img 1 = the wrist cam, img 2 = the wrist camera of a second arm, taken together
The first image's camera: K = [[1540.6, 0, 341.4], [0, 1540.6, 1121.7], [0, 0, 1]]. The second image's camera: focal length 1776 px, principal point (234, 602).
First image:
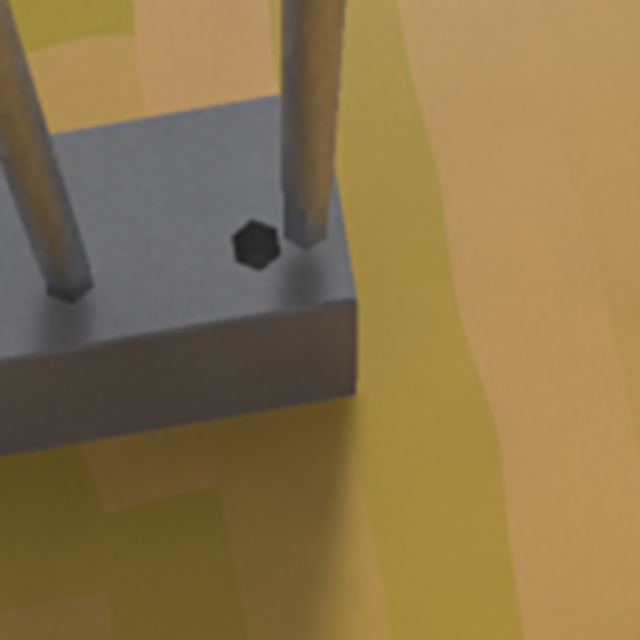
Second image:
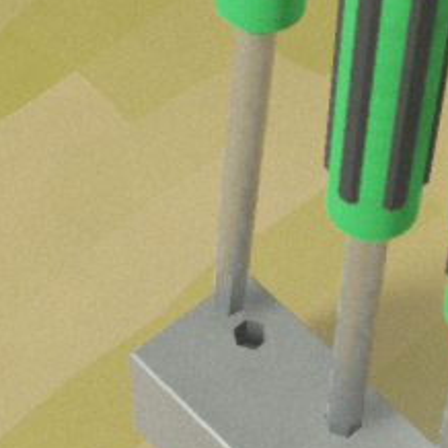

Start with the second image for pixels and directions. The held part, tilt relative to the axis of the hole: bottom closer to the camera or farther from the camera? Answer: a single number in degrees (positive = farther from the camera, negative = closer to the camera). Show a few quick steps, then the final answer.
Bottom at (227, 304)
50 mm back along its center line: (252, 70)
If it were straight, that would be at (231, 94)
The difference has a component of 26.5 px farther from the camera
At about 5.52 px/mm, that's 26.5 / 5.52 = 4.8 mm
Its tail end leans asin(4.8 / 50) = 6° that way, so its bottom points closer to the camera
=> -6

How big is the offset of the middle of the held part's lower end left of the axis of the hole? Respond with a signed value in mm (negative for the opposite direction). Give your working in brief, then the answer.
Bottom at (227, 304), hole at (250, 334)
Gap along the axis ≈ 2.3 mm
Pushed straight in, it lands at (227, 312)
Its miss has a component of 23.9 px left
Scale that way ≈ 6.04 px/mm
Offset = 23.9 / 6.04 = 4.0 mm
=> +4.0

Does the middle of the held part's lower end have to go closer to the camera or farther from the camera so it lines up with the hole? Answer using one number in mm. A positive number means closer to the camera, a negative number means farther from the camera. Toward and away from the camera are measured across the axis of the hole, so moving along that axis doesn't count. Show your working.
The second image: bottom at (227, 304), hole at (250, 334)
The first image: bottom at (305, 226), hole at (256, 245)
Let g be the gap along the axis, d the offset away from the second image's camera, and s the offset to the right in the second image
s ≈ -4.0 mm
In the second image it looks 4.8 mm out along the axis: 0.56 g + 0.83 d + 0.01 s = 4.8
In the first image it looks 1.4 mm out along the axis: 0.5 g - 0.56 d - 0.67 s = 1.4
Solving: g = 2.3 mm, d = 4.3 mm
=> +4.3

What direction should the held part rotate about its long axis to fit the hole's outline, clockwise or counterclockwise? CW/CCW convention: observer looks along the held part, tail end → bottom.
counterclockwise
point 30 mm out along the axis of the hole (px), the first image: (237, 70)
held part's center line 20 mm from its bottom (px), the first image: (308, 133)
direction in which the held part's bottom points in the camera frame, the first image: [-0.04, -0.10, 0.99]
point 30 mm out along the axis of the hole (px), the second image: (255, 220)
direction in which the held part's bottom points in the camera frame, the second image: [-0.07, 0.52, 0.85]
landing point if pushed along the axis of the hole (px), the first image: (305, 237)

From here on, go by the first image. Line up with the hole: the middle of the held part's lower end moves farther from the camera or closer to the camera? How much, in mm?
0.4 mm closer

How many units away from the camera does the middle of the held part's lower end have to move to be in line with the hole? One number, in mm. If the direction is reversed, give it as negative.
-0.4

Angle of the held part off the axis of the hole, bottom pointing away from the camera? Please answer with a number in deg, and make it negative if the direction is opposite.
+6

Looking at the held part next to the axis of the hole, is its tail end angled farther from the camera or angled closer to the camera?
closer
